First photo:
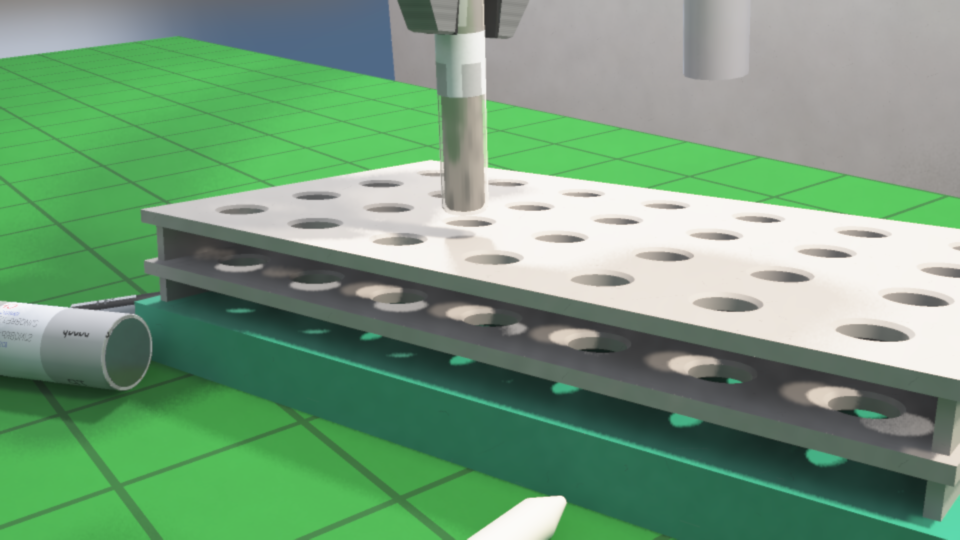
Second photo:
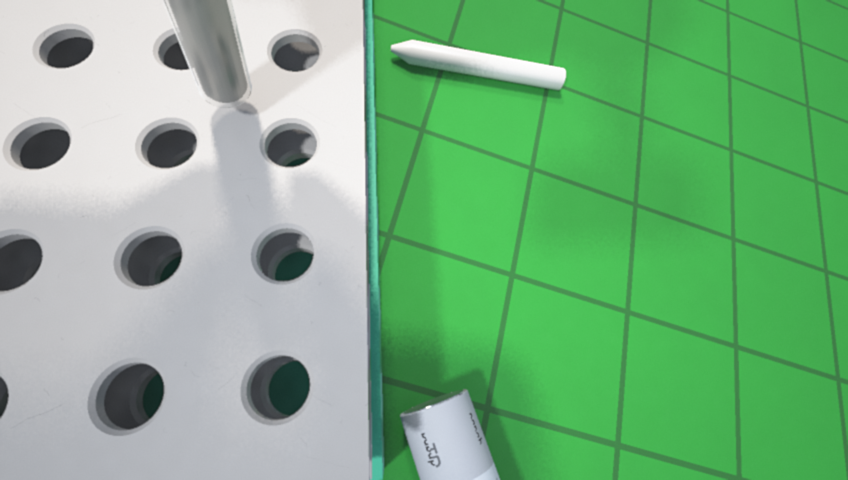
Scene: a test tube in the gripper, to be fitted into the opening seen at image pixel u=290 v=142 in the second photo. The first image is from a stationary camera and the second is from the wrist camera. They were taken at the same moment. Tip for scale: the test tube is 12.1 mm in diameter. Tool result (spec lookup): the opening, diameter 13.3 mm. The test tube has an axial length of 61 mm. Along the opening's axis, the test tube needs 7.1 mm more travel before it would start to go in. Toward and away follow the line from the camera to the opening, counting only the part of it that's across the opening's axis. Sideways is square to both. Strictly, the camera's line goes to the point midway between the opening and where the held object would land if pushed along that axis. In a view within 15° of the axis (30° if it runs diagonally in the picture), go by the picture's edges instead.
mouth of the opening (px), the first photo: x=398, y=239
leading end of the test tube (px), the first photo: x=465, y=209
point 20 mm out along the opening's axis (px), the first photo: x=397, y=161
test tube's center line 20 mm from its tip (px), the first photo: x=462, y=133
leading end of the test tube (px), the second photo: x=226, y=89
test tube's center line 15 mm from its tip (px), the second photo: x=211, y=41
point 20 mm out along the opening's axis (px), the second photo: x=270, y=91
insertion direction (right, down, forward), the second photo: [-0.09, 0.33, 0.94]
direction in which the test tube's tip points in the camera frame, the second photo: [-0.21, 0.36, 0.91]
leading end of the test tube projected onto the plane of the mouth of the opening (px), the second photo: x=235, y=107
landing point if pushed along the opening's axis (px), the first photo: x=464, y=235
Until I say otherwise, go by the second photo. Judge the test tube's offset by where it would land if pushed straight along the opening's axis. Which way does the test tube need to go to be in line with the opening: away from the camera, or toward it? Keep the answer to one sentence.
It needs to go toward the camera.
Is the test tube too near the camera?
No
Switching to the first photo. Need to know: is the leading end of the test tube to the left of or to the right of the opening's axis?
right
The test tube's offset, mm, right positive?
17.2 mm
